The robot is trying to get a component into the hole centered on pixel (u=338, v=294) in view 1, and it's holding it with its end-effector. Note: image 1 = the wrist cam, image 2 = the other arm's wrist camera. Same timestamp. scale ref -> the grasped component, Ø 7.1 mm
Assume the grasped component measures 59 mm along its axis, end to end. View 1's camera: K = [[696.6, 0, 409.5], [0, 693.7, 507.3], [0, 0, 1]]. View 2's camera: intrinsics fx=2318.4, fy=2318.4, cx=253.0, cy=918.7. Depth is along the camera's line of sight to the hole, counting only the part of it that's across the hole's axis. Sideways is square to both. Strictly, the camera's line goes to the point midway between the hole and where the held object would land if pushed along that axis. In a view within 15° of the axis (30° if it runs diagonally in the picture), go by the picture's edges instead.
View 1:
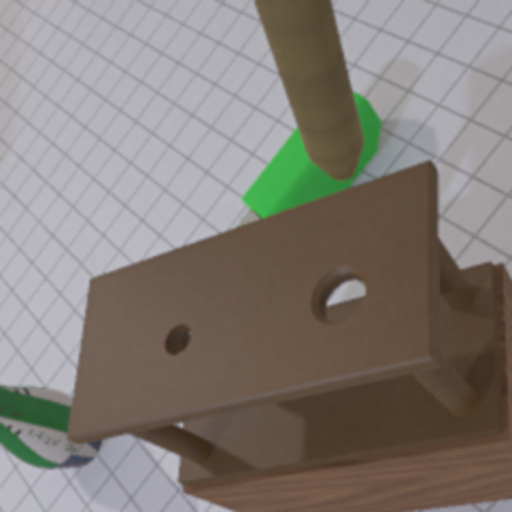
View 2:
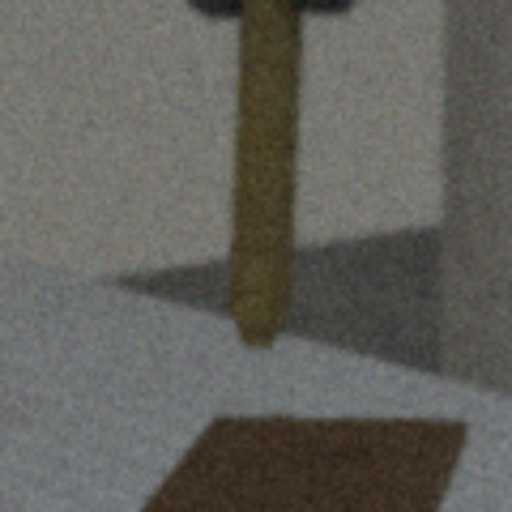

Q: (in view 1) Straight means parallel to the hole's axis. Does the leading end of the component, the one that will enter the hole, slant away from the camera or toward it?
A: away

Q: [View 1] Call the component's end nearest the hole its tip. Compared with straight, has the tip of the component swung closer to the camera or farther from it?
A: farther

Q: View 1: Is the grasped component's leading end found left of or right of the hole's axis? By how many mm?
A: right, 11.0 mm

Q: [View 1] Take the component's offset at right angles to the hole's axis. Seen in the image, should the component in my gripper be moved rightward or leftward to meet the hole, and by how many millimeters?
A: Leftward, 11.0 mm

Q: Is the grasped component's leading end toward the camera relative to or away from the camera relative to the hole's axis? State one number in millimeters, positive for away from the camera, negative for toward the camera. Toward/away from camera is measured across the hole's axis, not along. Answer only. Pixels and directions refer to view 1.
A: 4.9

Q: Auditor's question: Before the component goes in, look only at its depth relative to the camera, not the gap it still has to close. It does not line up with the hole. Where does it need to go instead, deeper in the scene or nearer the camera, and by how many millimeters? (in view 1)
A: Nearer the camera, 4.9 mm
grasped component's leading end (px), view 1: (342, 169)
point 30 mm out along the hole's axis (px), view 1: (182, 140)
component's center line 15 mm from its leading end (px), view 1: (312, 65)
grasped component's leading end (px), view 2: (258, 346)
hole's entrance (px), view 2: (340, 448)
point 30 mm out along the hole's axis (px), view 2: (336, 170)
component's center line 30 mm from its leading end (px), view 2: (269, 71)
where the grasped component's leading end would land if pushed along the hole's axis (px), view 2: (260, 432)
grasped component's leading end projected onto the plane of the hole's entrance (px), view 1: (379, 217)

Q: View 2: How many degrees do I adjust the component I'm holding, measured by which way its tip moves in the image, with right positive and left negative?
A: 4°

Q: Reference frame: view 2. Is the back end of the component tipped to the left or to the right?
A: right
